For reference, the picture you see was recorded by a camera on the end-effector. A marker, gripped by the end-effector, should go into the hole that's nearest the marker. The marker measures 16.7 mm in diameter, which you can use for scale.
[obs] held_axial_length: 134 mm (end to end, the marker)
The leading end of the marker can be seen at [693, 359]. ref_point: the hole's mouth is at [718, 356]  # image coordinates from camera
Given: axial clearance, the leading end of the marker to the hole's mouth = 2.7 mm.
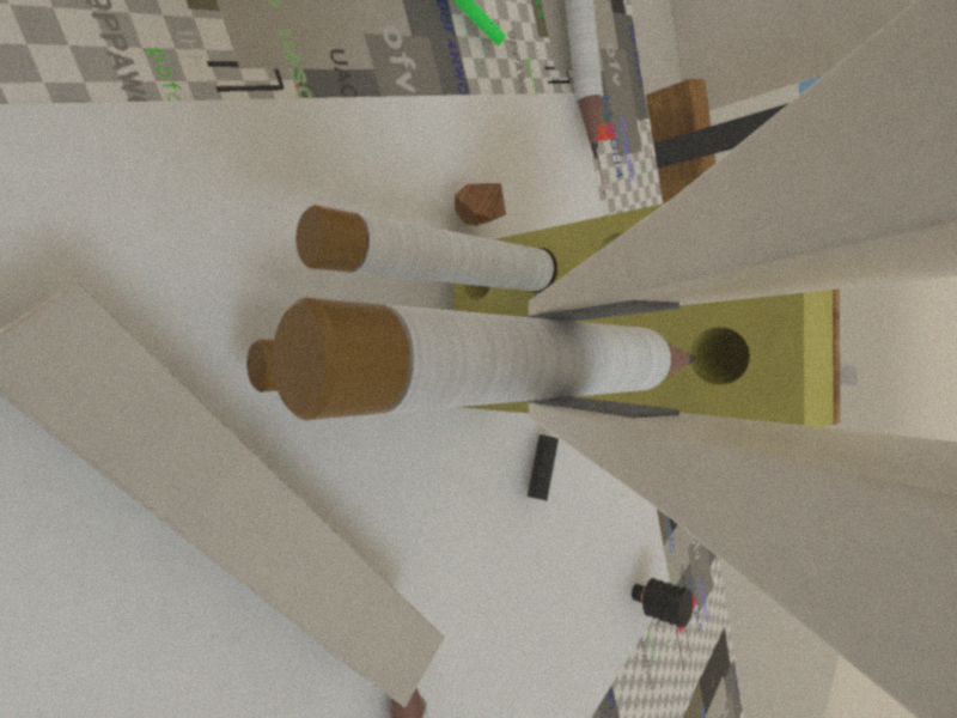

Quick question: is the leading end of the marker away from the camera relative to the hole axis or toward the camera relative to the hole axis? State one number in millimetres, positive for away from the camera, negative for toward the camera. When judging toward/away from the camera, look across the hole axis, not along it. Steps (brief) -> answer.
Leading end at [693, 359], hole at [718, 356]
Gap along the axis ≈ 2.7 mm
Pushed straight in, it lands at [697, 358]
Its miss has a component of 21.7 px away from the camera
Scale that way ≈ 3.22 px/mm
Offset = 21.7 / 3.22 = 6.7 mm
Final answer: +6.7

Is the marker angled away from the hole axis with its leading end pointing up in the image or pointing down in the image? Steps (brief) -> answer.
Leading end at [693, 359]
50 mm back along its center line: [613, 359]
If it were straight, that would be at [613, 365]
The difference has a component of 6.2 px up in the image
At about 4.02 px/mm, that's 6.2 / 4.02 = 1.5 mm
Its back end leans asin(1.5 / 50) = 2° that way, so its leading end points down in the image
Final answer: down

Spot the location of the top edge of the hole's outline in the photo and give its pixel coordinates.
[716, 327]

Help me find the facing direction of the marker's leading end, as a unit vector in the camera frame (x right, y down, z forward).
[0.69, 0.00, 0.72]

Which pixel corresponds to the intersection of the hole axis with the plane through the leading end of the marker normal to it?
[715, 356]
